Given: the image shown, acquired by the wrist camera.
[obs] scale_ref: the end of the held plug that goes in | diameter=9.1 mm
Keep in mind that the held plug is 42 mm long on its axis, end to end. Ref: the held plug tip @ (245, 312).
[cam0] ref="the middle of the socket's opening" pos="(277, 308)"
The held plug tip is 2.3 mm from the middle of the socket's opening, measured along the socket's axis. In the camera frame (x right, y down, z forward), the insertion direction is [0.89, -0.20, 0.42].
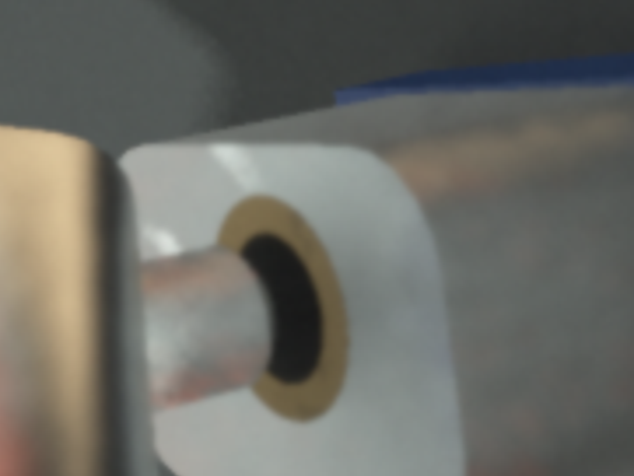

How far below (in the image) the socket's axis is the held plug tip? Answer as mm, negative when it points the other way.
0
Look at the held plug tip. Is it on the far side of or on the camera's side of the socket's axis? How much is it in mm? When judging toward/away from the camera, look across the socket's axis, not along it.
0 mm
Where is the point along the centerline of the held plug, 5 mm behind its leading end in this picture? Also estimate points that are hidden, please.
(177, 329)
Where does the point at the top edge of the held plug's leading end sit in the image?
(232, 263)
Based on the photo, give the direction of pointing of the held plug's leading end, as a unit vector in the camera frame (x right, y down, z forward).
[0.89, -0.20, 0.42]
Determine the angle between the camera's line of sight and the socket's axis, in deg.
58°
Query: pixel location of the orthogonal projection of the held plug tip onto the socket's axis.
(246, 316)
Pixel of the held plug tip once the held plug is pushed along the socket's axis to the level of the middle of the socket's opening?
(276, 304)
